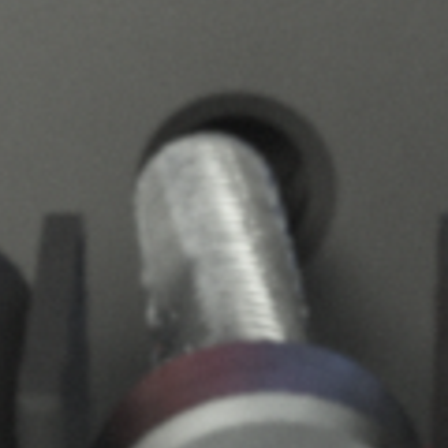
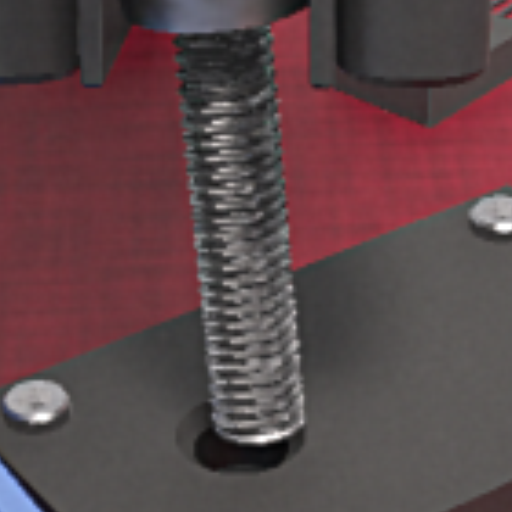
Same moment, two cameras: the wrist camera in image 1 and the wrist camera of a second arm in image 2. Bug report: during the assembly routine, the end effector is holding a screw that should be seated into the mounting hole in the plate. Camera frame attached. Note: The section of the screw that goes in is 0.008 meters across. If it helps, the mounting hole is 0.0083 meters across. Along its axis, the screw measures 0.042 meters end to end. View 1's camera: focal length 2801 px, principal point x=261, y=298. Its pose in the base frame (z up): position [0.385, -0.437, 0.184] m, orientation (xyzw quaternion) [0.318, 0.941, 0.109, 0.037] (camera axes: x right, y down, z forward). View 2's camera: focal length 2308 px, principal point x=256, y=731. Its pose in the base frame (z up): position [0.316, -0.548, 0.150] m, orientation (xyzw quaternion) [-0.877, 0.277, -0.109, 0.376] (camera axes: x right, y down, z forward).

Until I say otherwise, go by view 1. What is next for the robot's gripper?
Swing the screw's back end 4° left and 10° up in the image, pivoting on its tip. Move the screw 1.6 mm right. Then push it straight in.

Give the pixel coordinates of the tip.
x=206, y=199

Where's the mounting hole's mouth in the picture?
x=236, y=191

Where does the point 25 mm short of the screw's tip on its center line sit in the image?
x=238, y=392

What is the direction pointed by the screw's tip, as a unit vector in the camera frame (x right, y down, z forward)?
[-0.08, -0.39, 0.92]

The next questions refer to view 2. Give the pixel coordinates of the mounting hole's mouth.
x=240, y=434

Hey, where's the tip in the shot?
x=259, y=424

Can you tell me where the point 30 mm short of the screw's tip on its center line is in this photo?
x=226, y=77

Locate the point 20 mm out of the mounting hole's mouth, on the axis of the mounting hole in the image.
x=235, y=230

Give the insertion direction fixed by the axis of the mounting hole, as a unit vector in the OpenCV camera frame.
[0.02, 0.72, 0.69]

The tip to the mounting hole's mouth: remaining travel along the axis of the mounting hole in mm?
0.8 mm

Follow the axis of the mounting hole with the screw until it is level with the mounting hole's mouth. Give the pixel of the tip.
x=259, y=432

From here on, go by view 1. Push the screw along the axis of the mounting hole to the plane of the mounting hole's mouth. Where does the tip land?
x=207, y=196

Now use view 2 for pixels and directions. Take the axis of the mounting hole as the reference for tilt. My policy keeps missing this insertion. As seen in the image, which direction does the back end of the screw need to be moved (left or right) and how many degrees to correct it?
Right, 4 degrees
